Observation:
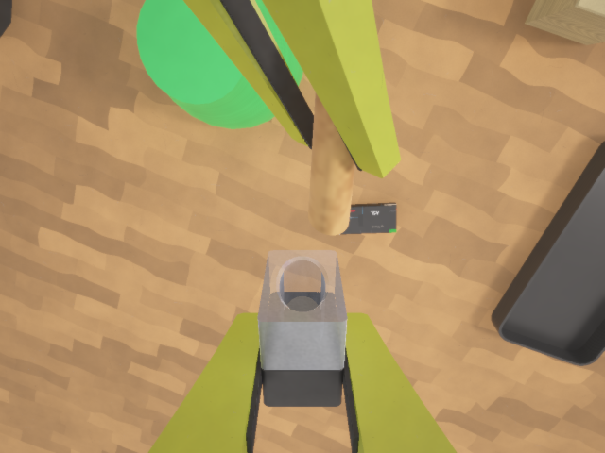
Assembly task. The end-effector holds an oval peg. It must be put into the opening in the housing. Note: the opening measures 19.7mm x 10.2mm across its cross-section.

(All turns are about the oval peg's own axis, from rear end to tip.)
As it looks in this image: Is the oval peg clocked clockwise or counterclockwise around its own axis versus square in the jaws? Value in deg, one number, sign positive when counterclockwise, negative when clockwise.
-31
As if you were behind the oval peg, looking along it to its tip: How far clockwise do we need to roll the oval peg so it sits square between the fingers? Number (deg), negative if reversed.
-31
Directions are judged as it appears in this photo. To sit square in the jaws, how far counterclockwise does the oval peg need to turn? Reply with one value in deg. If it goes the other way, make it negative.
+31
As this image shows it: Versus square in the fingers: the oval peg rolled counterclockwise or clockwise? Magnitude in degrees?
Clockwise, 31 degrees
